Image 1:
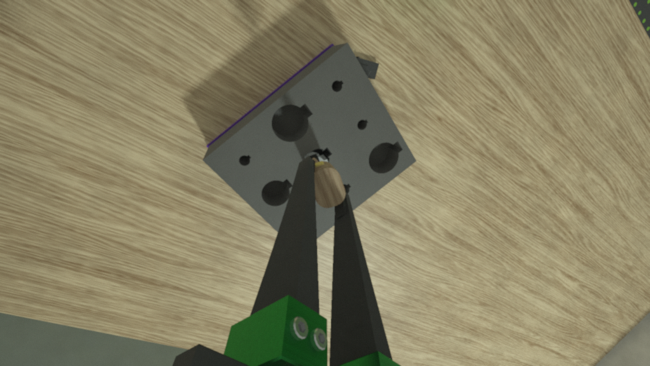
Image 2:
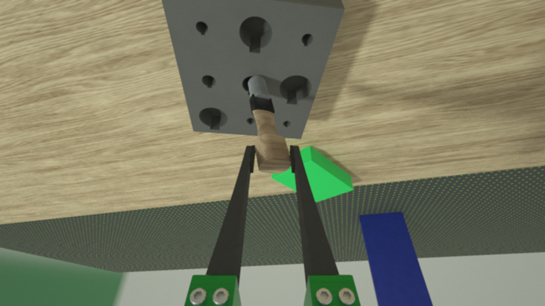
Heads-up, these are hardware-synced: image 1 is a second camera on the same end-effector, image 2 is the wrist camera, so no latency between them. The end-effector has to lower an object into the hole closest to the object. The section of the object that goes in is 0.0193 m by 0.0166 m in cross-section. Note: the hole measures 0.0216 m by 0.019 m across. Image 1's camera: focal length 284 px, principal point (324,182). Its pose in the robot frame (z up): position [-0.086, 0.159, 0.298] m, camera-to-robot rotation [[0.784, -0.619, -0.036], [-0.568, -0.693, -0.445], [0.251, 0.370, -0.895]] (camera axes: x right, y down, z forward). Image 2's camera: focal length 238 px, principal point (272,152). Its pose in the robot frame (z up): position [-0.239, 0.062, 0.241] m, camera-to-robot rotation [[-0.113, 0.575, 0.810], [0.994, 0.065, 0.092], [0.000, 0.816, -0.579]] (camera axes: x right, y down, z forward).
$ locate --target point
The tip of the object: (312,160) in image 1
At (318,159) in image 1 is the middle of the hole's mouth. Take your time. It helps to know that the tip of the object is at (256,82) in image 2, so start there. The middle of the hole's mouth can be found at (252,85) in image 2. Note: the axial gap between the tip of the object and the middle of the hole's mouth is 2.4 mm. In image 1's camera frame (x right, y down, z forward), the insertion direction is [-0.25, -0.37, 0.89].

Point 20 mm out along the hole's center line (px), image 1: (323,166)
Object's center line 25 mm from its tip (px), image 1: (315,165)
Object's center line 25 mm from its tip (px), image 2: (260,100)
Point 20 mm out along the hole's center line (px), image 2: (251,98)
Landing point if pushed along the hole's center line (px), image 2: (256,81)
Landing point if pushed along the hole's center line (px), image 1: (312,160)
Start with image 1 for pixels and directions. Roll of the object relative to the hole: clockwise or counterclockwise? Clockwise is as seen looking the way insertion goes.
Clockwise
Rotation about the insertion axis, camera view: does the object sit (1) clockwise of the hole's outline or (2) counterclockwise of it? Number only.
1
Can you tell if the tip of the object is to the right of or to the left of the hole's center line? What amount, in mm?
Left, 6.3 mm
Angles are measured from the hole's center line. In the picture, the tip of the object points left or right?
right
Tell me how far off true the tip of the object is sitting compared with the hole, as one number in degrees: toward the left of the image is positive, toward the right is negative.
-6°
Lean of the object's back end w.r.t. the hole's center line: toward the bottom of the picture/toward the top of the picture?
Up
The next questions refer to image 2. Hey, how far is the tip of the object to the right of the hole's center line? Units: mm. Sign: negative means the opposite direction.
+3.6
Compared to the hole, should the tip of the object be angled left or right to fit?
Right.
